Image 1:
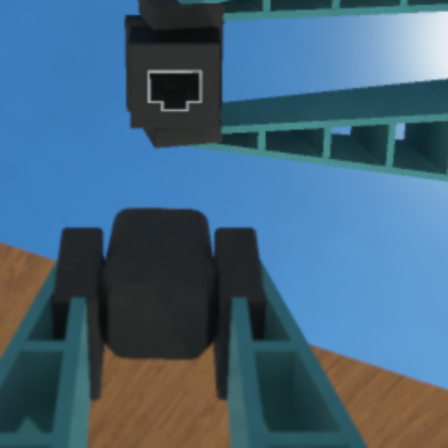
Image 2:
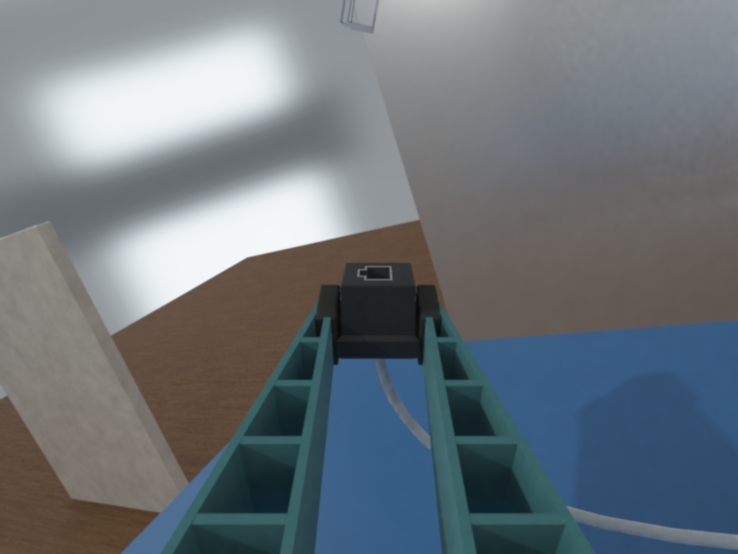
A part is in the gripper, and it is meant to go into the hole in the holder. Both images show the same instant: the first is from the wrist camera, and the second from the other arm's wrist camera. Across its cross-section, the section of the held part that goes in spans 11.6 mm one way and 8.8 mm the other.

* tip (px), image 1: [161, 224]
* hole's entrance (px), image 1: [174, 86]
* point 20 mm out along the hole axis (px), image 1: [175, 113]
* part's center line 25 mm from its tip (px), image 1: [160, 261]
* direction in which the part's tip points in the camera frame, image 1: [0.00, -0.23, 0.97]
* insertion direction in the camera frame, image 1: [0.00, -0.41, 0.91]
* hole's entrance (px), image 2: [378, 273]
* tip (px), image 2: [360, 28]
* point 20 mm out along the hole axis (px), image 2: [378, 209]
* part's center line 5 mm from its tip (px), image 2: [364, 8]
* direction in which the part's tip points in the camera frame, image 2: [-0.19, 0.93, 0.31]
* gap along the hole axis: 70 mm
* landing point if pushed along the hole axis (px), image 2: [363, 269]
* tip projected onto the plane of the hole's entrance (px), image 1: [162, 105]

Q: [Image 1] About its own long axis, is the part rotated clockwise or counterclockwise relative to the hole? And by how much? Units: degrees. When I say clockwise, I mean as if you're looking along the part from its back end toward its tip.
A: 2° clockwise

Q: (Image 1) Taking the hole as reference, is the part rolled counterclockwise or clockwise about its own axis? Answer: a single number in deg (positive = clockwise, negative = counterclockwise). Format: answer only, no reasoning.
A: +2

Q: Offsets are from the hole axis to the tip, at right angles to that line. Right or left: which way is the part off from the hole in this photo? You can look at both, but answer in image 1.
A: It's off to the left.

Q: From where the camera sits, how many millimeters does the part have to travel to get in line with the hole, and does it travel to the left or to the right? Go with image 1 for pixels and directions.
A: 3 mm, to the right

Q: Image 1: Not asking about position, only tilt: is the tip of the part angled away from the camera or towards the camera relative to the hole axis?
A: away

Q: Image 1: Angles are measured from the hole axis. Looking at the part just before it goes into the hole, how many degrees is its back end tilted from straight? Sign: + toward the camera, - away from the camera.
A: +11°

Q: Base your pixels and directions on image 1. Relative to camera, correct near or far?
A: Near
